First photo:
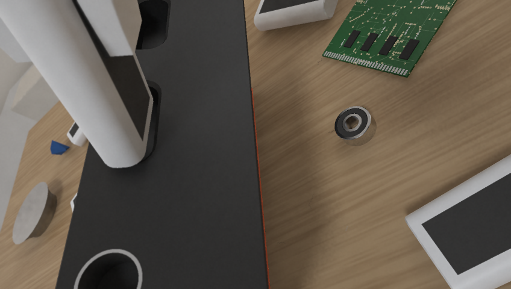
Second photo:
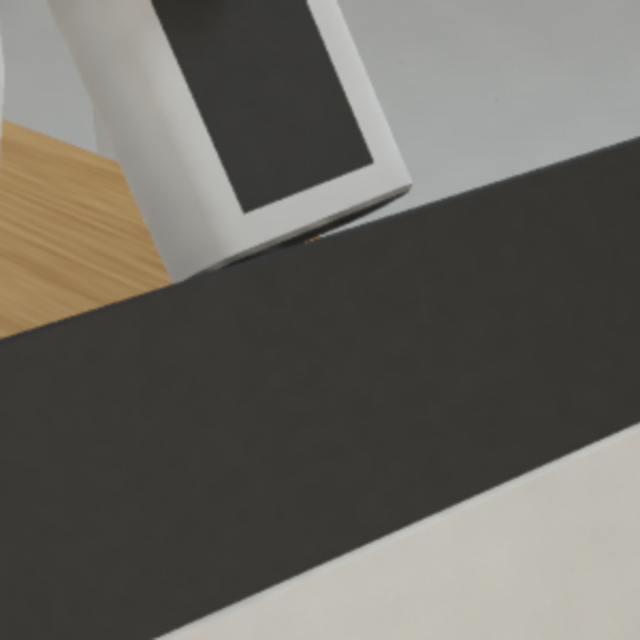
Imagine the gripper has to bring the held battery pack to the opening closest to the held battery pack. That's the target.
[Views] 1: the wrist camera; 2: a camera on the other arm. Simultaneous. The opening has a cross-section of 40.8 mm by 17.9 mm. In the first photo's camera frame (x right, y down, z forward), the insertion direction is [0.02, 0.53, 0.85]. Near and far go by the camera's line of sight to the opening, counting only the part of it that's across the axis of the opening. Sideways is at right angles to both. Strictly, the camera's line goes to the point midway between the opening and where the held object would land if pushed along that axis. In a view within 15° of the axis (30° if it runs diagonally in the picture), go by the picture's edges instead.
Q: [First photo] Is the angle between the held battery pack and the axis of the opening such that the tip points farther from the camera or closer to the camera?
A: Closer

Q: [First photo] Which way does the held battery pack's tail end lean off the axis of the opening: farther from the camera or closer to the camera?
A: Farther

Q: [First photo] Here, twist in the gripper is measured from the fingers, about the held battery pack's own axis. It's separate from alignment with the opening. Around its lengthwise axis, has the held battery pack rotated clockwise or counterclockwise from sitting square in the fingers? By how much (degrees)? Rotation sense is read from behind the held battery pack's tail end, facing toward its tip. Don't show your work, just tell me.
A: 0 degrees

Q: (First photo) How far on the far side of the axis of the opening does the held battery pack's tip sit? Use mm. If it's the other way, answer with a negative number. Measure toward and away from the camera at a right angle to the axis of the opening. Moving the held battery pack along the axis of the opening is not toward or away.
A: -5.8

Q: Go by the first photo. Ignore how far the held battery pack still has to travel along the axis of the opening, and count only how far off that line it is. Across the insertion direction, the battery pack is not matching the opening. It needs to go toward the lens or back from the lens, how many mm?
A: Back from the lens, 5.8 mm.

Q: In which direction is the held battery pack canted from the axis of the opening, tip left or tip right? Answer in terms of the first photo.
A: Left

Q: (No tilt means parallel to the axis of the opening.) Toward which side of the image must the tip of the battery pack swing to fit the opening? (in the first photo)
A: Right
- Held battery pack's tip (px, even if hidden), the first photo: [130, 127]
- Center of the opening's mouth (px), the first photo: [133, 119]
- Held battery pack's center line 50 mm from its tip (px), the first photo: [72, 17]
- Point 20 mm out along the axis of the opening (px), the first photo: [115, 87]
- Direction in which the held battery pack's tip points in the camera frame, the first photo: [0.03, 0.59, 0.81]
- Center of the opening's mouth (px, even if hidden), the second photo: [268, 269]
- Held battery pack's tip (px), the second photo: [297, 240]
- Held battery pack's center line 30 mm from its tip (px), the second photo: [209, 35]
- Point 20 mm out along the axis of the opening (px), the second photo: [217, 129]
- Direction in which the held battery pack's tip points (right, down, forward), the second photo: [0.41, 0.90, 0.15]
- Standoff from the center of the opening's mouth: 2.7 mm
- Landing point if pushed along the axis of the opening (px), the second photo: [304, 258]
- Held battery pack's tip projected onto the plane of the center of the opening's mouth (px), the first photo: [132, 131]

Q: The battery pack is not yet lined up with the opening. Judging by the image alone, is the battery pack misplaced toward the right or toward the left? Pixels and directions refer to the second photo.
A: Toward the right

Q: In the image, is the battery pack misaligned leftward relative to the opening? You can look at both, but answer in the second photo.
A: No
